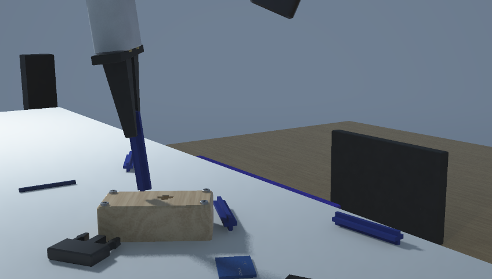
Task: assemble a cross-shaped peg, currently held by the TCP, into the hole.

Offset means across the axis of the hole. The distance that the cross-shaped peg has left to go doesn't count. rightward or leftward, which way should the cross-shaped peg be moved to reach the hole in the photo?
rightward
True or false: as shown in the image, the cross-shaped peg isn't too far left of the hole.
False
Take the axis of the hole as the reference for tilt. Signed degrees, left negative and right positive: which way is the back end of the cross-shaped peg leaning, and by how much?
-6.1°
